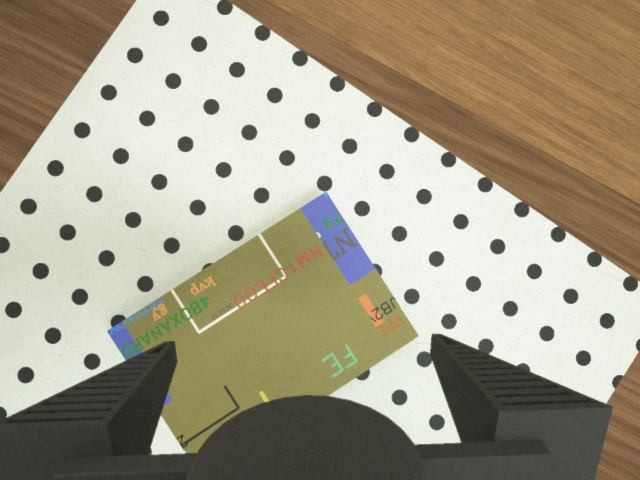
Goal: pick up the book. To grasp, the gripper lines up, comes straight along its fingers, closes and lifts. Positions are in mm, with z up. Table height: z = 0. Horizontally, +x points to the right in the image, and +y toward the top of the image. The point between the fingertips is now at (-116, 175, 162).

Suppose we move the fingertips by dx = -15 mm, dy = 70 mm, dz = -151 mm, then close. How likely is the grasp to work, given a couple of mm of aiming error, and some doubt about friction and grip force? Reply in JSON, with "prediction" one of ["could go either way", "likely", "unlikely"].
{"prediction": "unlikely"}

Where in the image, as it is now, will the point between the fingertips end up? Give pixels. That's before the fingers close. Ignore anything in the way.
(284, 207)

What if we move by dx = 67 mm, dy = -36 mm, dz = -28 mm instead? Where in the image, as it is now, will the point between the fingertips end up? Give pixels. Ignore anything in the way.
(448, 410)

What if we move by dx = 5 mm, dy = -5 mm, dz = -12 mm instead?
(315, 354)
